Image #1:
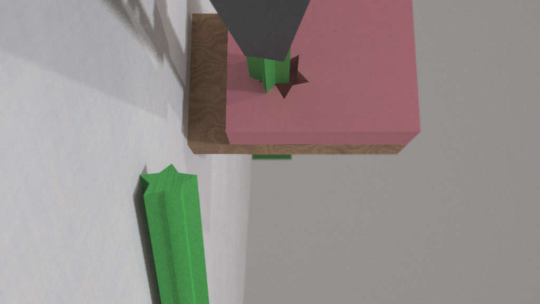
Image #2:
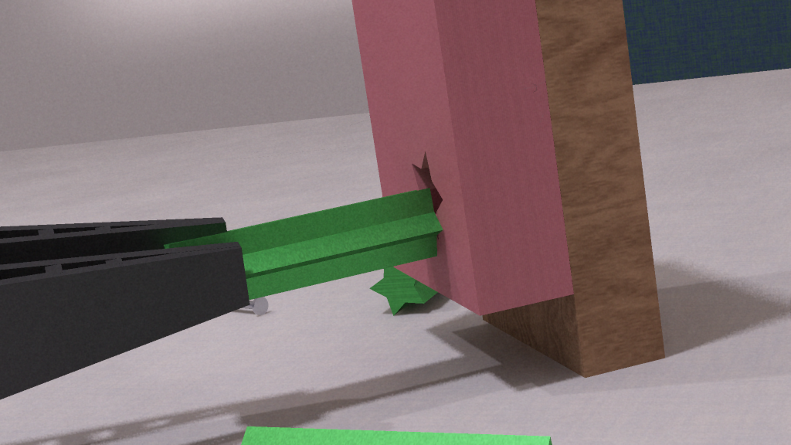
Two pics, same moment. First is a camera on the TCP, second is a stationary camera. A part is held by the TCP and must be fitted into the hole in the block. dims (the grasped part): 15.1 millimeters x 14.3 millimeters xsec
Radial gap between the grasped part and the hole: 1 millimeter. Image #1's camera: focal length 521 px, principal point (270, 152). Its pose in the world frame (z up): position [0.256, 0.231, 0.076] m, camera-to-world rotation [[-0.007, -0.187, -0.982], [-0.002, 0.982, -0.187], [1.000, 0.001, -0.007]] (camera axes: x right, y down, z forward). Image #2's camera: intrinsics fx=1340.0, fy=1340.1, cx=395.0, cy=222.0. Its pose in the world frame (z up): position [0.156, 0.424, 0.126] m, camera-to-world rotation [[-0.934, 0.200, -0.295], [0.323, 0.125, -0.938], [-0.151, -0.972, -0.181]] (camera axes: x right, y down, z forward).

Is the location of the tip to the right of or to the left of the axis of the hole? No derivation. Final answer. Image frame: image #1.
left
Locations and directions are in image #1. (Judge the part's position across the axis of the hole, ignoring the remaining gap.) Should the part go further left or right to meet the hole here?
right
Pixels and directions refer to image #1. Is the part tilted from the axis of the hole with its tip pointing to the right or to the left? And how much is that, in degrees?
0.6° right
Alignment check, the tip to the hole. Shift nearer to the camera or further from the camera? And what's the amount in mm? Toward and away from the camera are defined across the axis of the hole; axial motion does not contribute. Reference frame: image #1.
0 mm
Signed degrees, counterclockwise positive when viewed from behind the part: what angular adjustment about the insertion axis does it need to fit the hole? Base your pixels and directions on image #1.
+9.3
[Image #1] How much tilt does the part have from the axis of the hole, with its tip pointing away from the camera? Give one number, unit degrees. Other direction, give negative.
1.3
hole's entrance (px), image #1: (284, 74)
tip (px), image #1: (270, 73)
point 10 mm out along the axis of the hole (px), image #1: (284, 64)
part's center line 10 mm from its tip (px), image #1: (269, 64)
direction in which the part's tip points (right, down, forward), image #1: [0.02, 0.20, 0.98]
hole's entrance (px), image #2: (427, 194)
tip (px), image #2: (429, 218)
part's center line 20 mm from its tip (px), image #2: (338, 239)
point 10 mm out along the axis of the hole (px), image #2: (381, 203)
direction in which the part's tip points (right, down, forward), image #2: [0.94, -0.21, 0.28]
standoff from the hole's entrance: 0 mm
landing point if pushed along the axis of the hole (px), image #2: (430, 218)
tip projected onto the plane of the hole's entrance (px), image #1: (270, 74)
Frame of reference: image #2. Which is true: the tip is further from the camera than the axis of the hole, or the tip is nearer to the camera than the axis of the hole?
further
